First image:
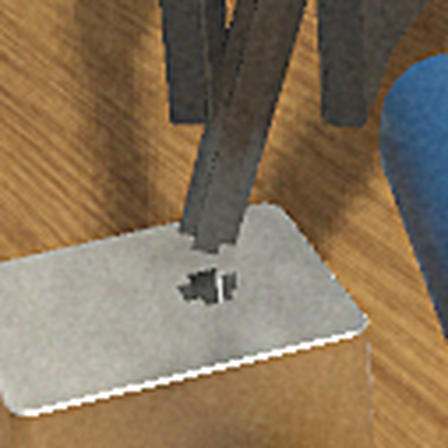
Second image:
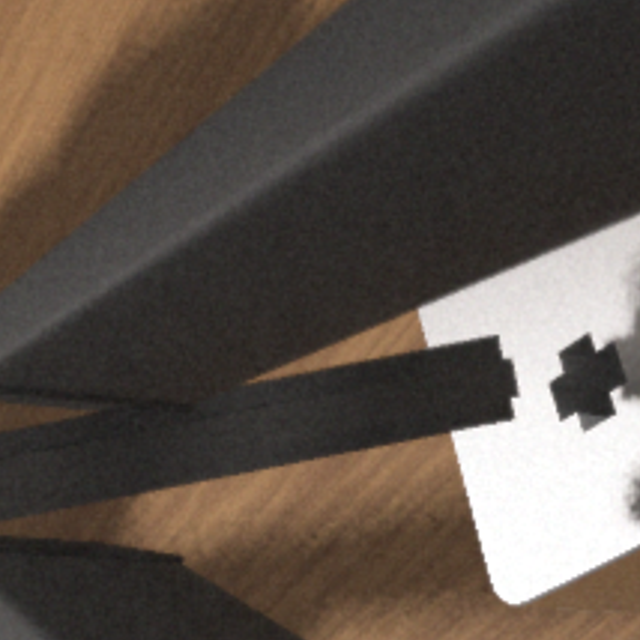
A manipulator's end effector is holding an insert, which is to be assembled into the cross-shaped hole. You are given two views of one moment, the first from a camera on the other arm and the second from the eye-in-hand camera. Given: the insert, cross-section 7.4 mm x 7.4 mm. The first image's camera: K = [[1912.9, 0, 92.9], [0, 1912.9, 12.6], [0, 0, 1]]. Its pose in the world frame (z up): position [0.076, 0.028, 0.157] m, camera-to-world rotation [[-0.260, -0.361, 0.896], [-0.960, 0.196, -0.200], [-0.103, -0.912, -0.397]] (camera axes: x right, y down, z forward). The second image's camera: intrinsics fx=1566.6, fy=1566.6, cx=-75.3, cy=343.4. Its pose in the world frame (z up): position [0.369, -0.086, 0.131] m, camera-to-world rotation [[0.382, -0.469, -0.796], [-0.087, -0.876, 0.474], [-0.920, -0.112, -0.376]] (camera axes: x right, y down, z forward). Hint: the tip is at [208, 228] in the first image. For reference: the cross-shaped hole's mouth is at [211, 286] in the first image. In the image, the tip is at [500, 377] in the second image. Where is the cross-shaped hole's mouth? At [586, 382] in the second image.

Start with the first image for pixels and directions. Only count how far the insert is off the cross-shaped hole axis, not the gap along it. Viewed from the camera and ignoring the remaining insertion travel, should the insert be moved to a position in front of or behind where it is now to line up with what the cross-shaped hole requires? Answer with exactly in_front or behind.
behind
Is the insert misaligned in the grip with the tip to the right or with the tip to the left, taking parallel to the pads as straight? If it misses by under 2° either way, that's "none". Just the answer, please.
Left
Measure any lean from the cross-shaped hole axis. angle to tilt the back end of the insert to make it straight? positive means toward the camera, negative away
-25°
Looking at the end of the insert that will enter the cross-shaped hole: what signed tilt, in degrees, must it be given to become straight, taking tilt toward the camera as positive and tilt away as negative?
25°
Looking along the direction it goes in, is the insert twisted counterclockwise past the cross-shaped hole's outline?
No.
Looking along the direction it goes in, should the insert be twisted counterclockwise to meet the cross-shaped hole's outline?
Yes.
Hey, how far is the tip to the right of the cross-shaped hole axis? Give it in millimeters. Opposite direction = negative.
0
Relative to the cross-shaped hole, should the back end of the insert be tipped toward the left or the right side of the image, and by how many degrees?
Toward the left side, 12 degrees
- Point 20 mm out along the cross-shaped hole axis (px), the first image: [198, 149]
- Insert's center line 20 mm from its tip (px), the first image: [234, 132]
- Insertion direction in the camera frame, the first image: [0.10, 0.91, 0.40]
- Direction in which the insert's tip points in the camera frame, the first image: [-0.11, 0.66, 0.75]
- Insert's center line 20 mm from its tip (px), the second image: [273, 422]
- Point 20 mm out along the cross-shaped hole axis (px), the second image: [404, 357]
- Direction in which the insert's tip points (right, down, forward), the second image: [0.98, -0.19, 0.01]
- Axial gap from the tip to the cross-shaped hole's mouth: 9 mm
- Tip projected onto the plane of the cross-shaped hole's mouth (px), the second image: [579, 387]
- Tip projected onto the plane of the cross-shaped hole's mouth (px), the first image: [214, 289]
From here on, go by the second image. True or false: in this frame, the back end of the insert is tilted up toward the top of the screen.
False
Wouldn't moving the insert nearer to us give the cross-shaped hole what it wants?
Yes
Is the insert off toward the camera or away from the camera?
away from the camera
